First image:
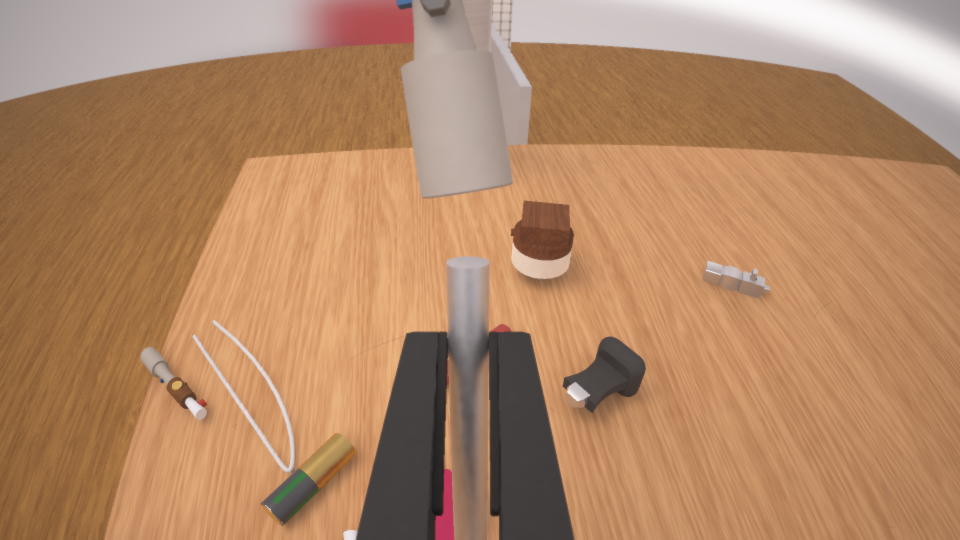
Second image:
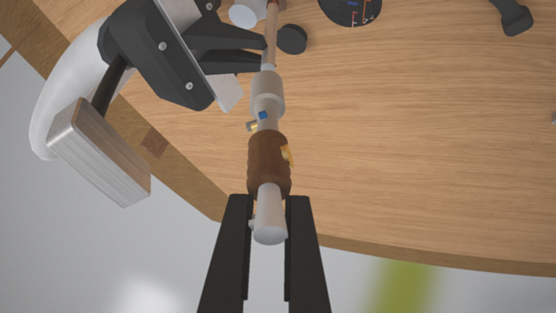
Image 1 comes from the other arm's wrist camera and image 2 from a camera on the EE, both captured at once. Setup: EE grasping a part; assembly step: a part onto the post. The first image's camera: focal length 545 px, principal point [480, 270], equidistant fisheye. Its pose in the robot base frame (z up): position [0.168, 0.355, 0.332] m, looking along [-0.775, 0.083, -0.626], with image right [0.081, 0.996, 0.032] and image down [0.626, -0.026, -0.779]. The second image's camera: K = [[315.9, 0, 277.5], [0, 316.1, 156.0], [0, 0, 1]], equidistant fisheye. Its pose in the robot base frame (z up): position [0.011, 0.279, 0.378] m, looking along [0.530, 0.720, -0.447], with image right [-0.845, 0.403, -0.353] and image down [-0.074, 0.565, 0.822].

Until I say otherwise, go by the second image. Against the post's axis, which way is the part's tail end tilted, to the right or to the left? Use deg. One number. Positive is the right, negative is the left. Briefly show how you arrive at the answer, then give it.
Leading end at [266, 83]
50 mm back along its center line: [268, 156]
If it were straight, that would be at [260, 174]
The difference has a component of 6.3 px to the right
At about 2.9 px/mm, that's 6.3 / 2.9 = 2.2 mm
Its tail end leans asin(2.2 / 50) = 3° that way, so its leading end points to the left
=> 3
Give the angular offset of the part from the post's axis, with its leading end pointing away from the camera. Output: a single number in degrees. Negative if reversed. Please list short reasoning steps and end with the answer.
If it were straight, the part would be seen about 39° from end-on
It's seen about 29° from end-on
Its tail end leans 39 - 29 = 10° nearer to the camera, so its leading end points further from the camera
=> 10
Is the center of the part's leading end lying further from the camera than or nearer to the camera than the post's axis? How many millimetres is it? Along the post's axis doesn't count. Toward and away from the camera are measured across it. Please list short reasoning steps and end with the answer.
The second image: leading end at [266, 83], post at [267, 68]
The first image: leading end at [467, 191], post at [467, 262]
Let g be the gap along the axis, d the offset away from the second image's camera, and s the offset to the right in the second image
s ≈ 0.0 mm
In the second image it looks 7.0 mm out along the axis: 0.6 g + 0.8 d = 7.0
In the first image it looks 11.3 mm out along the axis: 0.96 g - 0.12 d + 0.26 s = 11.3
Solving: g = 11.8 mm, d = -0.1 mm
=> Nearer, 0.1 mm
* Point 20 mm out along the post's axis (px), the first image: [467, 139]
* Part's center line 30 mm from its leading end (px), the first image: [438, 9]
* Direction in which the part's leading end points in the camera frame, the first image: [0.15, 0.97, 0.18]
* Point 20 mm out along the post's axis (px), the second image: [265, 95]
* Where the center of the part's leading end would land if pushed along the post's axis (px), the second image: [267, 68]
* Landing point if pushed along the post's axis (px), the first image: [467, 262]
